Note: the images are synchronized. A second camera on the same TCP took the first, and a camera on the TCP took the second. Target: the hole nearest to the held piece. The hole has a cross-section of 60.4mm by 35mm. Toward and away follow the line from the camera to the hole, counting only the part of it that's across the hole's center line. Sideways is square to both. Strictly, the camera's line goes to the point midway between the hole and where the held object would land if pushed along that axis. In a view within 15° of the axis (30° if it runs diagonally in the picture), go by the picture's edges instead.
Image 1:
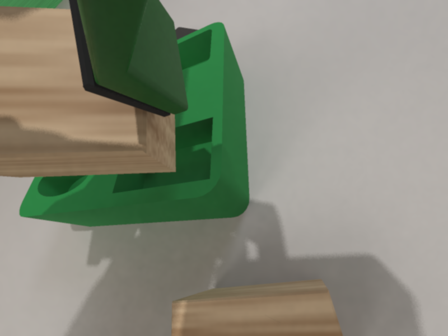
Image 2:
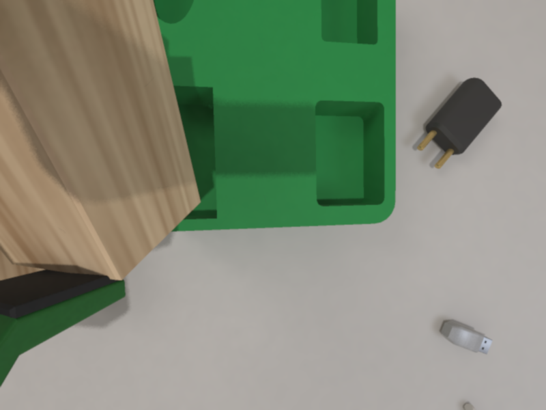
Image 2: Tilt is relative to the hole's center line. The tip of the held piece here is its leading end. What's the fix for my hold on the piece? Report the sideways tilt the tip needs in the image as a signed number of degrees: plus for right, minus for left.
-18°

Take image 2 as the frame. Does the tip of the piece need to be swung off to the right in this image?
No.

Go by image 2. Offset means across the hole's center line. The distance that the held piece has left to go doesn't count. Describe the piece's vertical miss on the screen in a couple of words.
Too far up

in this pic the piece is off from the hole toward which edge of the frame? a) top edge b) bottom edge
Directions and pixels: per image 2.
a

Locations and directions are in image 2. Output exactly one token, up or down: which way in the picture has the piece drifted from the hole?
up

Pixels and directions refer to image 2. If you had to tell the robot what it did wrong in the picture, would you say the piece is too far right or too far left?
I'd say it's too far left.

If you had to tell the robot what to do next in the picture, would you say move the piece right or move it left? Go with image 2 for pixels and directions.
I'd say move it right.

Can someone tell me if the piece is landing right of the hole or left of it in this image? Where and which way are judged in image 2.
It's landing left of it.

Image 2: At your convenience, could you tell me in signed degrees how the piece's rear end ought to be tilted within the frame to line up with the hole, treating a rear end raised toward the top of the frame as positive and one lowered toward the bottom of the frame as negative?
+27°

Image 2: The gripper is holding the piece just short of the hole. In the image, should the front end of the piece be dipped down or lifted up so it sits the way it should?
down
